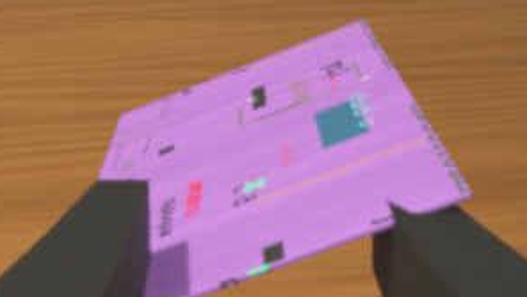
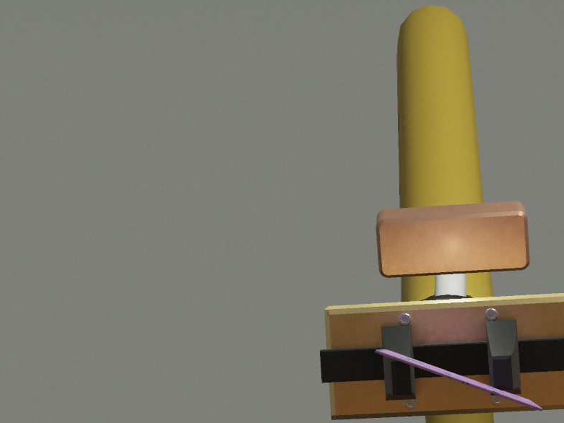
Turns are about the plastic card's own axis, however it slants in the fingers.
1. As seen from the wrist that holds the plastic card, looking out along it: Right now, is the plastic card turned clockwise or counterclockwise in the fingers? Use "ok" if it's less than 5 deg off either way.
counterclockwise

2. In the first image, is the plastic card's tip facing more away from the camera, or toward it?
away

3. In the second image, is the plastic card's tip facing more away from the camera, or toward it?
toward
